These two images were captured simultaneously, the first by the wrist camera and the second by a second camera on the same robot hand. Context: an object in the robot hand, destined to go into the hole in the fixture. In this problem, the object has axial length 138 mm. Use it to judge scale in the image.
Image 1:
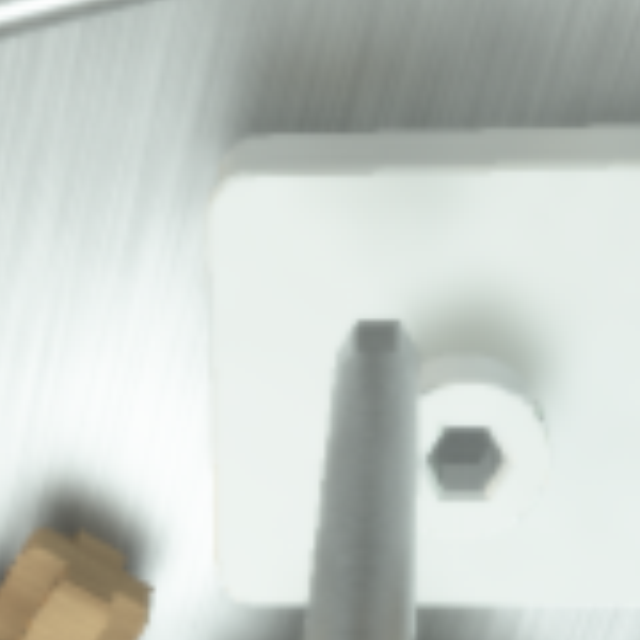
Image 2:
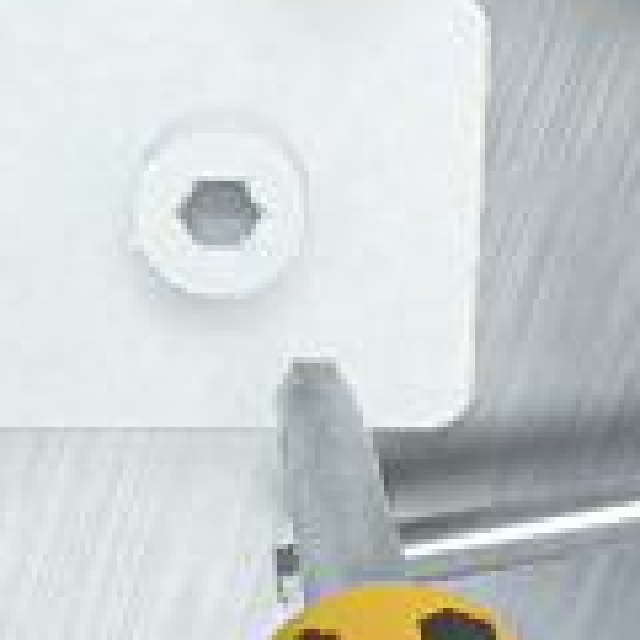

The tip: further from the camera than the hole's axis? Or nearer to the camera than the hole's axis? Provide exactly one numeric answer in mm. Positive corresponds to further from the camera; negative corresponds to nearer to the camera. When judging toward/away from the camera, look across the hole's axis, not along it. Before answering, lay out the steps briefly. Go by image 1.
Image 1: tip at [378, 351], hole at [465, 461]
Image 2: tip at [313, 393], hole at [219, 218]
Let g be the gap along the axis, d the offset away from image 1's camera, and s the offset to the right in image 1
s ≈ -8.7 mm
In image 1 it looks -15.2 mm out along the axis: 0.34 g + 0.94 d + 0.05 s = -15.2
In image 2 it looks 20.4 mm out along the axis: 0.35 g - 0.91 d + 0.22 s = 20.4
Solving: g = 11.8 mm, d = -20.0 mm
So: -20.0
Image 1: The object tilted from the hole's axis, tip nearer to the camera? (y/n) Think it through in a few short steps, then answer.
Tip at [378, 351]
50 mm back along its center line: [363, 568]
If it were straight, that would be at [389, 498]
The difference has a component of 68.3 px further from the camera
At about 9.76 px/mm, that's 68.3 / 9.76 = 7.0 mm
Its tail end leans asin(7.0 / 50) = 8° that way, so its tip points nearer to the camera
So: Yes
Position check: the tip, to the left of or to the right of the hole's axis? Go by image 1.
Left
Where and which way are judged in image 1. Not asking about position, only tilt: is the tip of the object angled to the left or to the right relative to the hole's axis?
Right
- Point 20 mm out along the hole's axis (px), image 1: [477, 517]
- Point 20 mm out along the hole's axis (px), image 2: [214, 279]
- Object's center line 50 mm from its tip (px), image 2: [348, 547]
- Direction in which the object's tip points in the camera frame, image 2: [-0.07, -0.20, 0.98]
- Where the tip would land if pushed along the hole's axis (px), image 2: [312, 352]
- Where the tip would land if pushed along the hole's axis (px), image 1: [376, 325]
